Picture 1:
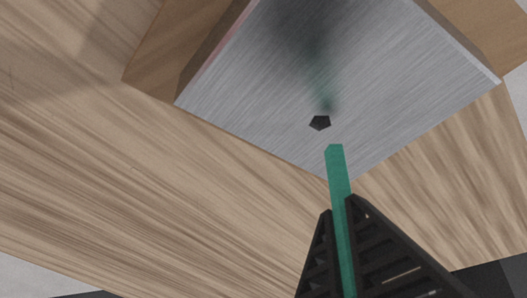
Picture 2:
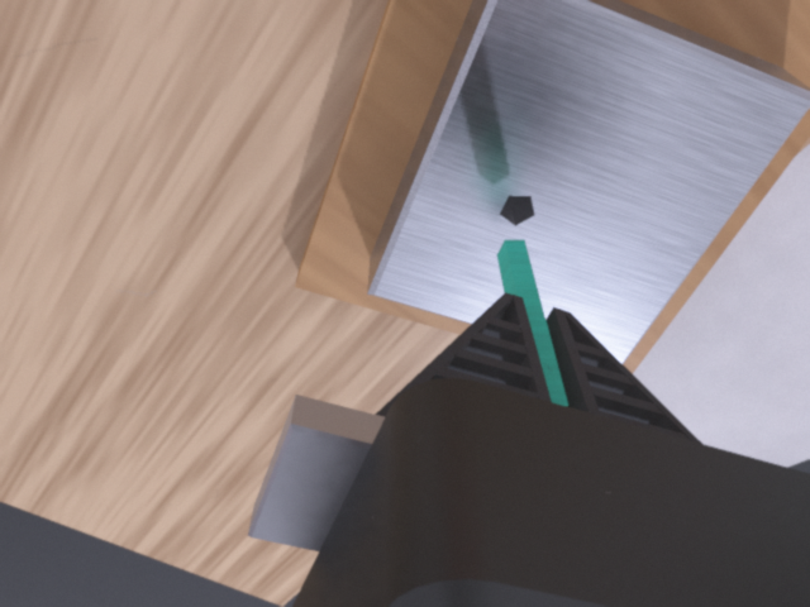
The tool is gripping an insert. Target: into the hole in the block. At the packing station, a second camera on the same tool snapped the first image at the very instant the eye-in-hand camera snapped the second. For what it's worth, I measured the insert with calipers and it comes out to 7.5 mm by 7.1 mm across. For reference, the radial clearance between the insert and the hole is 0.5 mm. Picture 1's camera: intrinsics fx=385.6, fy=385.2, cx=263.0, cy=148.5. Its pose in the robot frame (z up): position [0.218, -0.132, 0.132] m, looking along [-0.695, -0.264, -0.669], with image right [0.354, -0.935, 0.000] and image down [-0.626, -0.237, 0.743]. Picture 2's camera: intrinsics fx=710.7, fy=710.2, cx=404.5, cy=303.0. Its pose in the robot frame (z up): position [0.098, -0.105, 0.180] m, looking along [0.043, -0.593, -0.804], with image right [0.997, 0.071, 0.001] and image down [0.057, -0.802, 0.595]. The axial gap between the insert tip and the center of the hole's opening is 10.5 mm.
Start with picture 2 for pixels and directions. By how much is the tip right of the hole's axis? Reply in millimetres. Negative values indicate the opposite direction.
-3.4

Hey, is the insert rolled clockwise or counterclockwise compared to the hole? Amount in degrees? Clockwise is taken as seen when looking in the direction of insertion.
0°

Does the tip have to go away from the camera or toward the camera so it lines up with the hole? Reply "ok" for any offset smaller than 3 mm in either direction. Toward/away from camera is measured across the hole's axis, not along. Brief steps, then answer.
Picture 2: tip at (513, 251), hole at (517, 209)
Picture 1: tip at (334, 149), hole at (320, 122)
Let g be the gap along the axis, d the offset away from picture 2's camera, and s the offset to the right in picture 2
s ≈ -3.4 mm
In picture 2 it looks 9.1 mm out along the axis: 0.5 g + 0.86 d + 0.02 s = 9.1
In picture 1 it looks 10.4 mm out along the axis: 0.7 g + 0.14 d - 0.7 s = 10.4
Solving: g = 10.6 mm, d = 4.5 mm
Answer: toward

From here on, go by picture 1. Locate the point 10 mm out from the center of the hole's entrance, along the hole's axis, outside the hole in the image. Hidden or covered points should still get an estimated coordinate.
(323, 142)

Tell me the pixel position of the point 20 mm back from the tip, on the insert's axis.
(342, 195)

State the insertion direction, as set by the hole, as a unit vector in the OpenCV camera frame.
[0.00, -0.74, 0.67]

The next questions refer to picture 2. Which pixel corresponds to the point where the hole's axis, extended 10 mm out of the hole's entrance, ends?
(523, 230)

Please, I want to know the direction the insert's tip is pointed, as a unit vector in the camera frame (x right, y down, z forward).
[0.00, -0.59, 0.80]

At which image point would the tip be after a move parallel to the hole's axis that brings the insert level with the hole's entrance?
(507, 228)

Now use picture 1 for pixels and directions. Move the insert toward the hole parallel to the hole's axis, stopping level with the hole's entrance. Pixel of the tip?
(331, 129)

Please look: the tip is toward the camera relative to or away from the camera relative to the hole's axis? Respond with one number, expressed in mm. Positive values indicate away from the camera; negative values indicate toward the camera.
4.3

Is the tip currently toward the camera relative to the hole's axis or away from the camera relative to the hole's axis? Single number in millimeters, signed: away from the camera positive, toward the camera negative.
4.3
